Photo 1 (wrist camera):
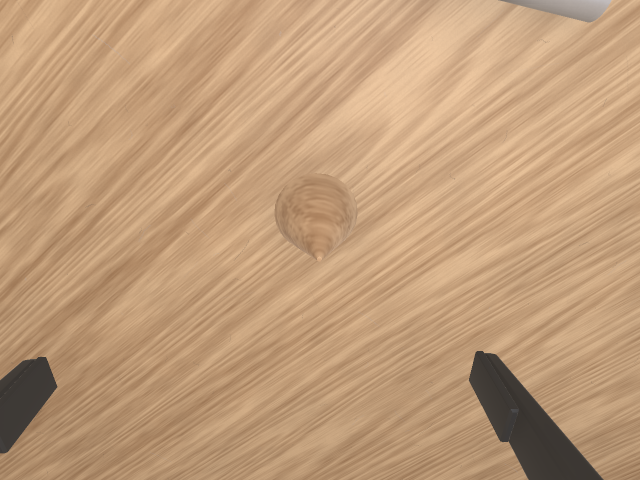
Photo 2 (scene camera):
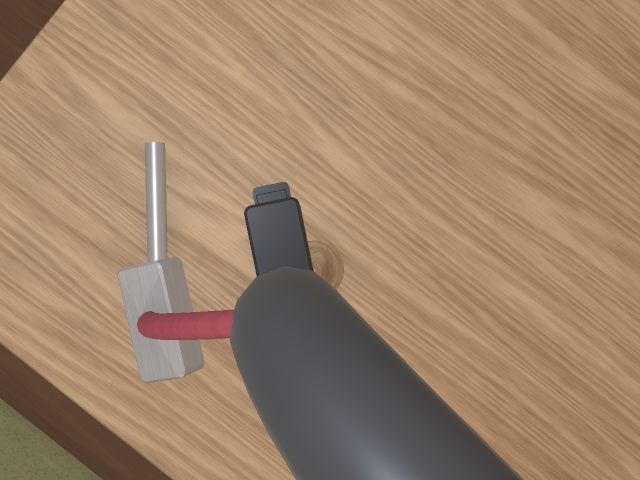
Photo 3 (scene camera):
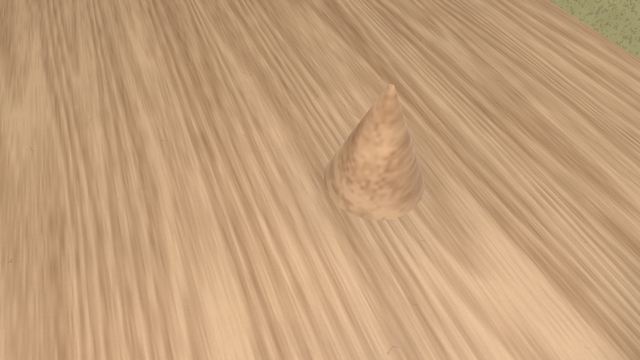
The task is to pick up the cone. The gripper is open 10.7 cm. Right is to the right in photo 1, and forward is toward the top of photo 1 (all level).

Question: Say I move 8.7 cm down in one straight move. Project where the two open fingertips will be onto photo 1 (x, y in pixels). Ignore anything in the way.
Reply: (167, 231) and (397, 231)

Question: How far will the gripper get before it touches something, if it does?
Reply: All the way
